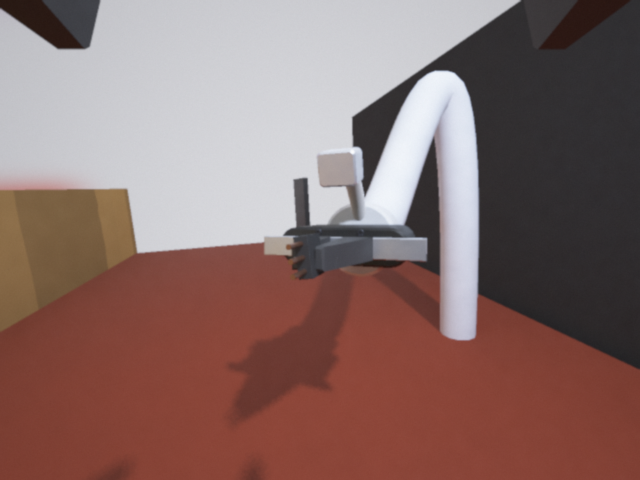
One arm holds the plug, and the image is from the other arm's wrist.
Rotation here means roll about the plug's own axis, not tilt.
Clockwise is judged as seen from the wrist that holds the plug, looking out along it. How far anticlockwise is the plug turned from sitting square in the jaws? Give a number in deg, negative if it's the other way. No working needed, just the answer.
-7

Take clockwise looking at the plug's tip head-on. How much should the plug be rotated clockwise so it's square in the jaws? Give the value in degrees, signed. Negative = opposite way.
7

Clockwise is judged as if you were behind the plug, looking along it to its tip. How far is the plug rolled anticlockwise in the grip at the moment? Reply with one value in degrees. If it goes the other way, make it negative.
-7

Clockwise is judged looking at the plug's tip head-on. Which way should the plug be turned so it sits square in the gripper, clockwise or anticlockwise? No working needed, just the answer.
clockwise
